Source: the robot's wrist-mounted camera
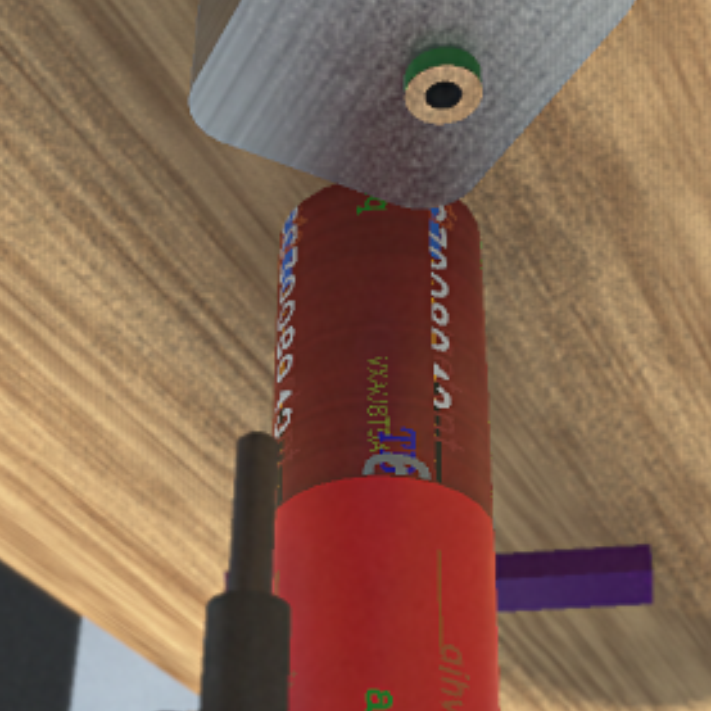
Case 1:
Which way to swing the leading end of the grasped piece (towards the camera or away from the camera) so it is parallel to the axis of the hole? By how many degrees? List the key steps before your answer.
Leading end at [257, 439]
20 mm back along its center line: [247, 629]
If it were straight, that would be at [247, 629]
The difference has a component of 0.0 px away from the camera
At about 5.05 px/mm, that's 0.0 / 5.05 = 0.0 mm
Its rear end leans asin(0.0 / 20) = 0° that way
Answer: 0°

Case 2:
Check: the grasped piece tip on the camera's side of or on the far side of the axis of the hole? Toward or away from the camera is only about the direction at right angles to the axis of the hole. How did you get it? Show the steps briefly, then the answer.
Leading end at [257, 439], hole at [443, 95]
Gap along the axis ≈ 50.6 mm
Pushed straight in, it lands at [277, 73]
Its miss has a component of 27.3 px towards the camera
Scale that way ≈ 6.65 px/mm
Offset = 27.3 / 6.65 = 4.1 mm
Answer: Camera's side
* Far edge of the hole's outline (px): [442, 109]
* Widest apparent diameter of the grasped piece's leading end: 29 px
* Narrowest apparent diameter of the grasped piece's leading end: 16 px
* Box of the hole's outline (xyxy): [424, 80, 462, 109]
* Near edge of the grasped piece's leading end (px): [256, 431]
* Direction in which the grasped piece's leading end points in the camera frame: [0.08, -0.84, 0.54]
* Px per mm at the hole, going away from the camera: 6.6
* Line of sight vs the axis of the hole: 43°
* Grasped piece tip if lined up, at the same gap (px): [458, 463]
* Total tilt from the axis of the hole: 0°
